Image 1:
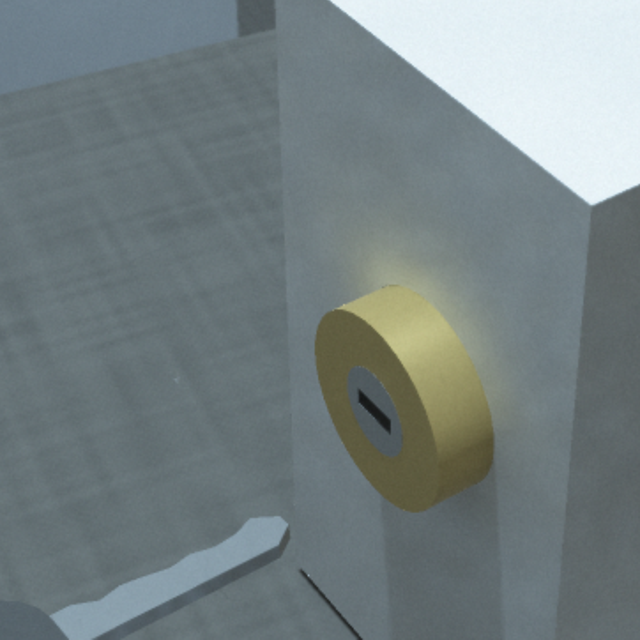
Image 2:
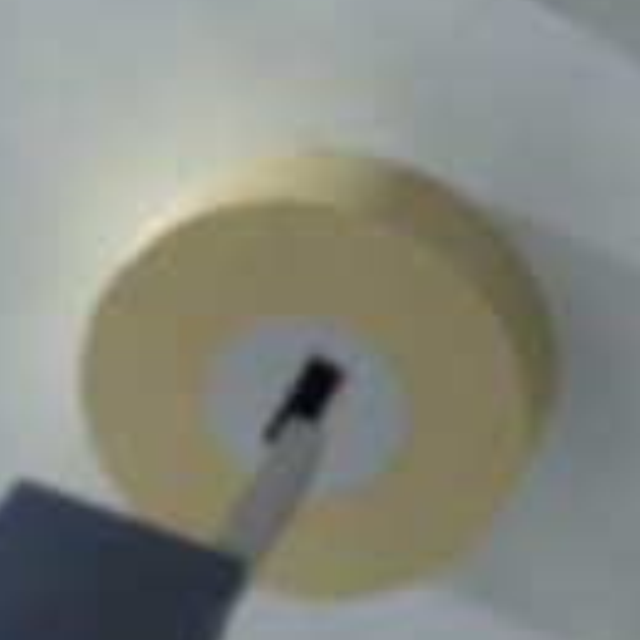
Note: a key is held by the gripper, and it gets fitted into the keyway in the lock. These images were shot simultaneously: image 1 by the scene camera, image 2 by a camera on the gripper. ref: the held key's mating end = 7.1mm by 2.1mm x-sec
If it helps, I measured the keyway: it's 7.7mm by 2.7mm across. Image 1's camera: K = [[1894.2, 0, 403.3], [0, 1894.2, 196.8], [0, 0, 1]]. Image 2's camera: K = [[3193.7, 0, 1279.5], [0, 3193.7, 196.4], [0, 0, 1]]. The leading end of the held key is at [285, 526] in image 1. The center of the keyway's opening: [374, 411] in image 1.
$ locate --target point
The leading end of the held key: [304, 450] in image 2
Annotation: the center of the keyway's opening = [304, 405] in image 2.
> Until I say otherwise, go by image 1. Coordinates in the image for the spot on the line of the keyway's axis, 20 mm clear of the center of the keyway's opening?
[246, 473]

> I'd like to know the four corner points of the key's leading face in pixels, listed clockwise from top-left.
[279, 516], [288, 524], [290, 537], [281, 529]

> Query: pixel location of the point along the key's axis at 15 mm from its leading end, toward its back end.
[181, 579]

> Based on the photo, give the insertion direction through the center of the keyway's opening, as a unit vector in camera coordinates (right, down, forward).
[0.82, -0.34, 0.46]

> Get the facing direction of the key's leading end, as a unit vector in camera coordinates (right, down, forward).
[0.82, -0.34, 0.46]

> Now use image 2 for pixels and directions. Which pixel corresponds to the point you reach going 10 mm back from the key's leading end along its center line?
[254, 532]

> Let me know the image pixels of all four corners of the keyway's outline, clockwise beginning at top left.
[312, 350], [349, 371], [296, 459], [259, 439]

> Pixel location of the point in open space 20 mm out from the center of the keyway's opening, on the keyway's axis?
[210, 554]

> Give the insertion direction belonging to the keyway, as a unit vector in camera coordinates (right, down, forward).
[0.00, -0.38, 0.92]

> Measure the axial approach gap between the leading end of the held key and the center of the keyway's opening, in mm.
20

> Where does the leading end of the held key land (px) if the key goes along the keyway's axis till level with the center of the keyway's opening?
[391, 308]

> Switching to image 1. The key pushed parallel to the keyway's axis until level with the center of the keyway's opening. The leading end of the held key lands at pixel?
[415, 461]

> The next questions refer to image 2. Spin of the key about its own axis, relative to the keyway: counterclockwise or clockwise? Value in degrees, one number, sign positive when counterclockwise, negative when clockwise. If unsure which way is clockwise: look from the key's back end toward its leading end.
+9.6

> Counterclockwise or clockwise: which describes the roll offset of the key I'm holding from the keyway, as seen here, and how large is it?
Counterclockwise, 9.6°.

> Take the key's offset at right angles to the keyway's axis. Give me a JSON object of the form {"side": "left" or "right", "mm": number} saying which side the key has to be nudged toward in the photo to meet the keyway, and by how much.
{"side": "left", "mm": 6}

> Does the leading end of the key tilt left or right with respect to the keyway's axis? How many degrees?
0.0°

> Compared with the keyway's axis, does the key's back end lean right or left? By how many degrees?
0.0°

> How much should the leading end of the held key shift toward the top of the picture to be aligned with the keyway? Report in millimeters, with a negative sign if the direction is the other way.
-7

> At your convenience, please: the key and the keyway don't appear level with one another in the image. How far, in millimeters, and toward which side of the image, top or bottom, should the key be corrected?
Toward the bottom, 7 mm

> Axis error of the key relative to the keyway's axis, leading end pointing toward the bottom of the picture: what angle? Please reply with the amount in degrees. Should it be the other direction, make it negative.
0.0

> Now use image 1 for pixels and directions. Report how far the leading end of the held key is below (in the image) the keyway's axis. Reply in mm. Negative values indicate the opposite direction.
+8

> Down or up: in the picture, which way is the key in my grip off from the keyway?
down
